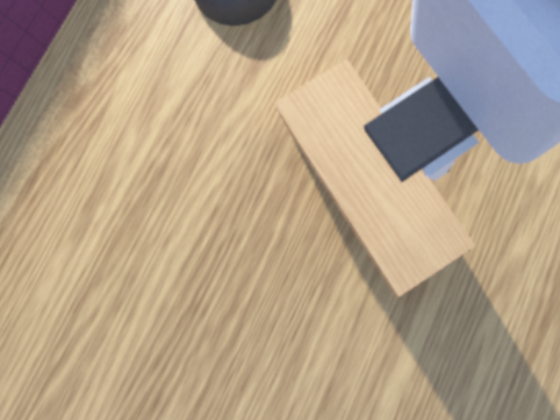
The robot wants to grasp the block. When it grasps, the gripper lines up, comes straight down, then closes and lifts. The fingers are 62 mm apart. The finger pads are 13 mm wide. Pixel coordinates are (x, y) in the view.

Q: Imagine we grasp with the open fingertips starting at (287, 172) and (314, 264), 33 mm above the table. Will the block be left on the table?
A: Yes.
